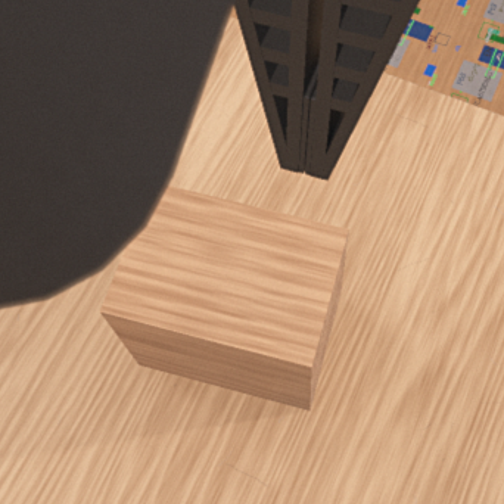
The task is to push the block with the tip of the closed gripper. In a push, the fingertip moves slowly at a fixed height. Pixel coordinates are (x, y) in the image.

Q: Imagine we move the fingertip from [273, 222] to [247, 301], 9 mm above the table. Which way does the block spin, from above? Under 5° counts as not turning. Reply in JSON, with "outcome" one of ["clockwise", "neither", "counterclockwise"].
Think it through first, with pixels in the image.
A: In the image, it goes mostly down.
The center of mass is at [235, 302]. Projected to the push's height, it's at [240, 323].
The push's line passes through the center of mass.
Pushing down, through the center of mass, slides it with almost no turn.
Answer: {"outcome": "neither"}
